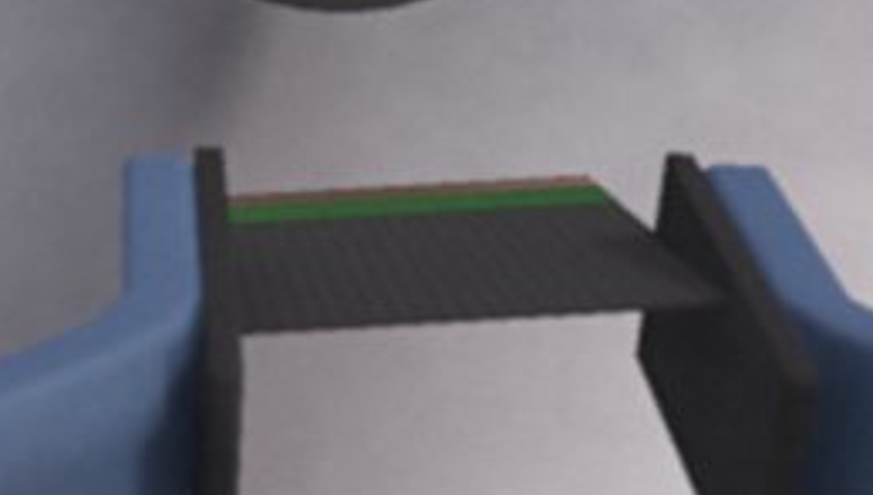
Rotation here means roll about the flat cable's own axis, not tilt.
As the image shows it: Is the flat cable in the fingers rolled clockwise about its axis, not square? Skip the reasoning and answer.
No
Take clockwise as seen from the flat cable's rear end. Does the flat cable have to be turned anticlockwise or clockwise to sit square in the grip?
Clockwise
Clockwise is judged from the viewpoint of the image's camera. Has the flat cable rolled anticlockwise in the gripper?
Yes
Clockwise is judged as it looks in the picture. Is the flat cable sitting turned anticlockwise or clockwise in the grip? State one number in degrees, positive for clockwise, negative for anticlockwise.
-4
